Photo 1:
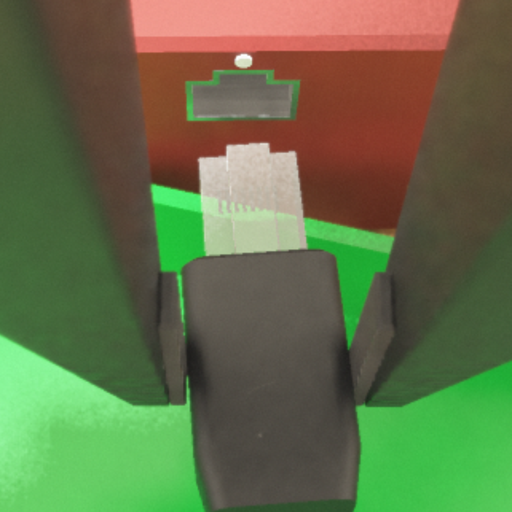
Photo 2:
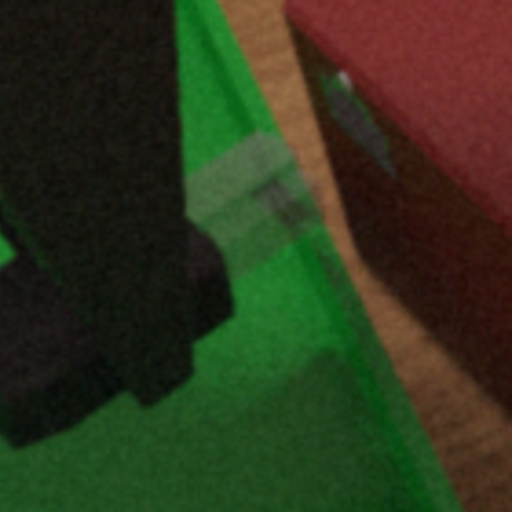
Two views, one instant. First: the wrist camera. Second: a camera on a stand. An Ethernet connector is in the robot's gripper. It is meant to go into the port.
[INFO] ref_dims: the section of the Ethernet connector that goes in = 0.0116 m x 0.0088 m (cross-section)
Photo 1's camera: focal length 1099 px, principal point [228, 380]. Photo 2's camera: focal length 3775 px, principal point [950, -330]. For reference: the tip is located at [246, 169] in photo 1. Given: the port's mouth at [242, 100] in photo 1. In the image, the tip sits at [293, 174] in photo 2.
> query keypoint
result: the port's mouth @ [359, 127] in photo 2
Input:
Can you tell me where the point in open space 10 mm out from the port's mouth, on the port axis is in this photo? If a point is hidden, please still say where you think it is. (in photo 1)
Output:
[243, 171]

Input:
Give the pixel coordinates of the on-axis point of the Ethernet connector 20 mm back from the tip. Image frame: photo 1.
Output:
[261, 315]

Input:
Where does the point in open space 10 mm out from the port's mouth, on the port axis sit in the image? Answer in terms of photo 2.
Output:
[289, 173]

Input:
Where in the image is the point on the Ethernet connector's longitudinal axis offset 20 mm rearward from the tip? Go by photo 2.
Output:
[152, 268]

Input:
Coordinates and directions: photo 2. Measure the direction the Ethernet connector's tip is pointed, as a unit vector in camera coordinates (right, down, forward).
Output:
[0.72, -0.47, 0.52]

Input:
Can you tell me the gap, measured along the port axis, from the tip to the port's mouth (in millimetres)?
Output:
9.7

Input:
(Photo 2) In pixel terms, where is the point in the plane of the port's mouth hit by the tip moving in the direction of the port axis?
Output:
[360, 128]

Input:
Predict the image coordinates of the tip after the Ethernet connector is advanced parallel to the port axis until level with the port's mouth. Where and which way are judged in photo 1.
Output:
[245, 100]

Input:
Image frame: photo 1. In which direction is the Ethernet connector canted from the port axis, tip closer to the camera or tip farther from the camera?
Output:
Farther

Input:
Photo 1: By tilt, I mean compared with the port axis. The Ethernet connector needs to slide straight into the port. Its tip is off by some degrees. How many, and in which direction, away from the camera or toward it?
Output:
4 degrees, away from the camera.

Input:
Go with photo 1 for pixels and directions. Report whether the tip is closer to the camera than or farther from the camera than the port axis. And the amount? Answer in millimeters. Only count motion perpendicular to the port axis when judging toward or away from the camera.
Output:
0.0 mm

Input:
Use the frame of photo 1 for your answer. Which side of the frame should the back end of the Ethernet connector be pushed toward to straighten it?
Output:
Left

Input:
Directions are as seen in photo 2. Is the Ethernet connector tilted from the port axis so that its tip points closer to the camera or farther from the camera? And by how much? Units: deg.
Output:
6° farther
